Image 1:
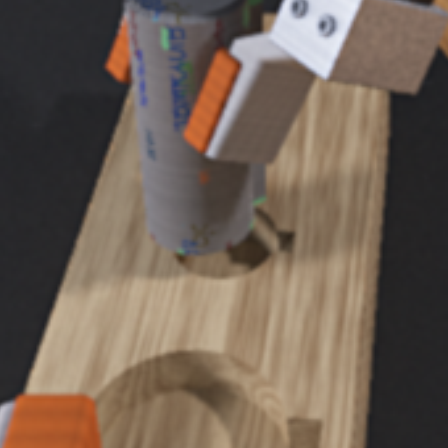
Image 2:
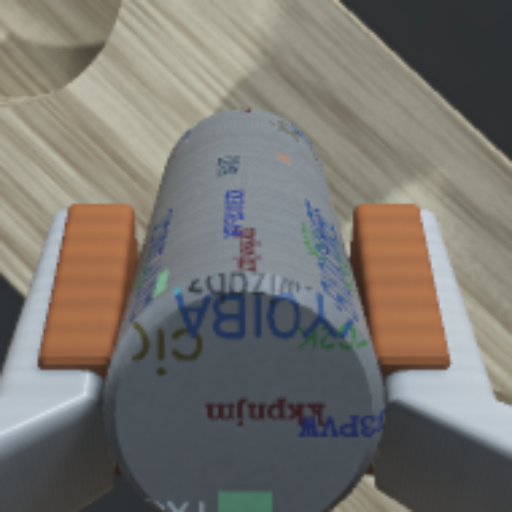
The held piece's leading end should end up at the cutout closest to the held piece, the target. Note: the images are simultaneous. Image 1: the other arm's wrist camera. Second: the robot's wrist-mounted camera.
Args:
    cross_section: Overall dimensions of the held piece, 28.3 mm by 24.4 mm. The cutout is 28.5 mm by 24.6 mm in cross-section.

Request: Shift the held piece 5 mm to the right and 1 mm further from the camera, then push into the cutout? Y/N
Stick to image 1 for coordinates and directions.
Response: No. Tilt the held piece's rear end 4° to the left and 5° nearer to the camera, pivoting on its tip. Roll it 43° clockwise, as seen from its rear end. Then make that move, and guide it straight in.
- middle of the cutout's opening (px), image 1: (224, 238)
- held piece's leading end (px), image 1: (200, 223)
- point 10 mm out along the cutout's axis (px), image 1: (220, 208)
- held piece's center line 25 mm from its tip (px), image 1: (195, 134)
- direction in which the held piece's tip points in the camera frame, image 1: [-0.01, 0.83, 0.56]
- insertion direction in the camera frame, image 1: [0.04, 0.76, 0.65]
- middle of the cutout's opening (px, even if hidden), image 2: (235, 206)
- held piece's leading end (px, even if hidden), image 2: (243, 186)
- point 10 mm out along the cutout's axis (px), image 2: (231, 223)
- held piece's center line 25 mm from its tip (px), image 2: (243, 252)
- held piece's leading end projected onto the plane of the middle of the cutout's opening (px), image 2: (246, 177)
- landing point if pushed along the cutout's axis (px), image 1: (203, 244)
